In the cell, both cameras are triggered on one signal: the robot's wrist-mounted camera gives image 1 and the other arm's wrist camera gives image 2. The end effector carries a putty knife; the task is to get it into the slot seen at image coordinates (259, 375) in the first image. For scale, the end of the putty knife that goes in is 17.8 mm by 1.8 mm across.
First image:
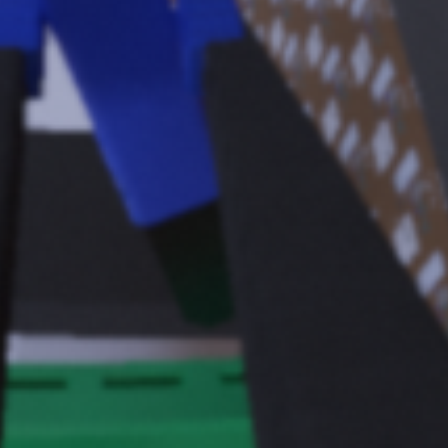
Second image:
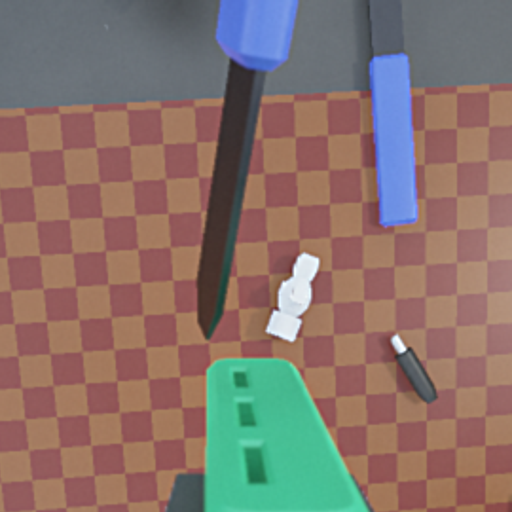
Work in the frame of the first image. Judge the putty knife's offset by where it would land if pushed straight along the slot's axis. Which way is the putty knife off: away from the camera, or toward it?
away
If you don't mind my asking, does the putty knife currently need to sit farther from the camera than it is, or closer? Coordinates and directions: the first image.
closer
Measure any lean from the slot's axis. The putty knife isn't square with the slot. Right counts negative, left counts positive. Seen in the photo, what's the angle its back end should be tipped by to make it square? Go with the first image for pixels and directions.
-12°
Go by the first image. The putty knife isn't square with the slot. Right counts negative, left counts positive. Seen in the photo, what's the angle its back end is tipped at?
12°
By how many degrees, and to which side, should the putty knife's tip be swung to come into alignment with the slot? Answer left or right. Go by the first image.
12 degrees, left
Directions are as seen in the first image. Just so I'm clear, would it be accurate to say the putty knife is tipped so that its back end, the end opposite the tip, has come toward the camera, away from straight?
Yes
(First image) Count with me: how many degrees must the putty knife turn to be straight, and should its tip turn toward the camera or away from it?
12 degrees, toward the camera.
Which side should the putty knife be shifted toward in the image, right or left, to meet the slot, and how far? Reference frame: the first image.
Right, 10 mm
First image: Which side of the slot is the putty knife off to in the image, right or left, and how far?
Left, 10 mm
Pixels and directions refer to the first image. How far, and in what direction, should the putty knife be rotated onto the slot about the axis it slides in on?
13 degrees clockwise
